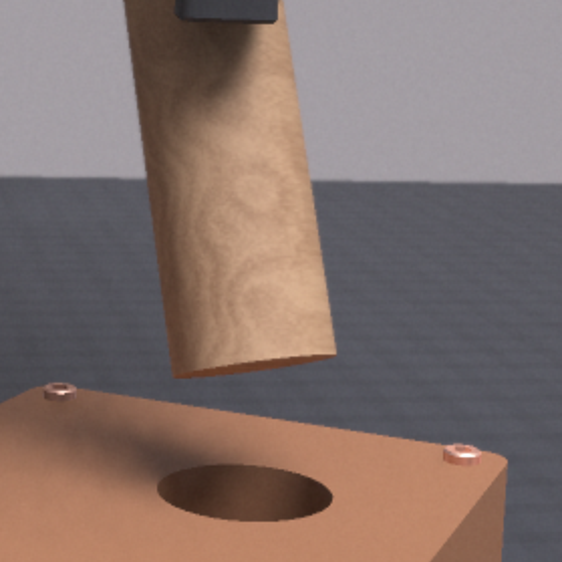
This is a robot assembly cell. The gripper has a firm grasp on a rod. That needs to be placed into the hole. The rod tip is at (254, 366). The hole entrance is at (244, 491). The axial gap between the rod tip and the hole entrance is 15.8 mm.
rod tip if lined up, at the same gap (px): (250, 363)
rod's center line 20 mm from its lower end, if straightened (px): (261, 199)
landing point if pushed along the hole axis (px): (248, 495)

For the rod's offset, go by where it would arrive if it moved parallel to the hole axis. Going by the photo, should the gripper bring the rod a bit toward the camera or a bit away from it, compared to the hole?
A bit away from the camera, 1.4 mm.

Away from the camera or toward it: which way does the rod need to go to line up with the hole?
away

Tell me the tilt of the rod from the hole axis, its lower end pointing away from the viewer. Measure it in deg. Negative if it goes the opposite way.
-18

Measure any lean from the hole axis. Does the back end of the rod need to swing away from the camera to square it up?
No

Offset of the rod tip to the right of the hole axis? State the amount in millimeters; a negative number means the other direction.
+0.5

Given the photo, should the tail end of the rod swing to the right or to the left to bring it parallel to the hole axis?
right

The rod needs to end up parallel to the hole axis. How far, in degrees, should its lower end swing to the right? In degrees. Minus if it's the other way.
-11
